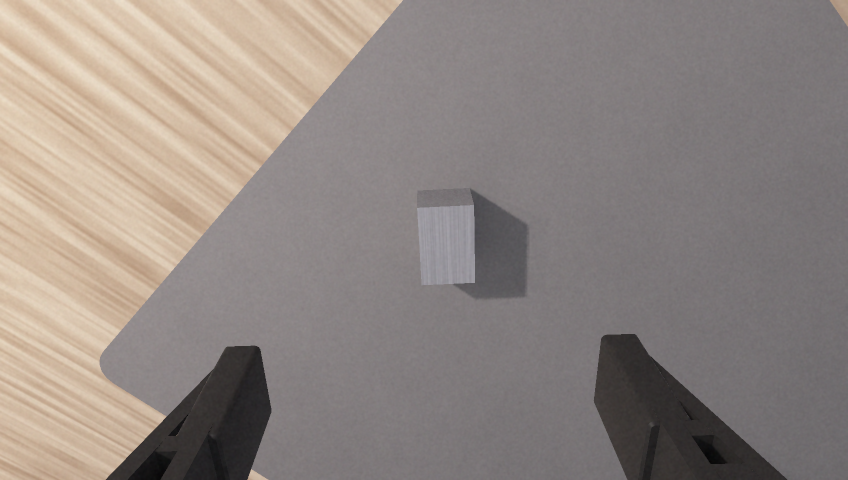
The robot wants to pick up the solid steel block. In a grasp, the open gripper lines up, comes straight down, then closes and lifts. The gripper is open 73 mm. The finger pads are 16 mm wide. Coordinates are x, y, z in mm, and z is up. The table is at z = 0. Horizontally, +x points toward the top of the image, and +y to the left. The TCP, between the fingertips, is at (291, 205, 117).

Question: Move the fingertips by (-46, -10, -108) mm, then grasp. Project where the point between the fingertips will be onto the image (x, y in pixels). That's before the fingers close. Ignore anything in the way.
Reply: (447, 304)

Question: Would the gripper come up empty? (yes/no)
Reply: yes

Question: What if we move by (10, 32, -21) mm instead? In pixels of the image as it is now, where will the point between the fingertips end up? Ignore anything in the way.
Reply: (302, 288)

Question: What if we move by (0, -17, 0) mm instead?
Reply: (506, 374)
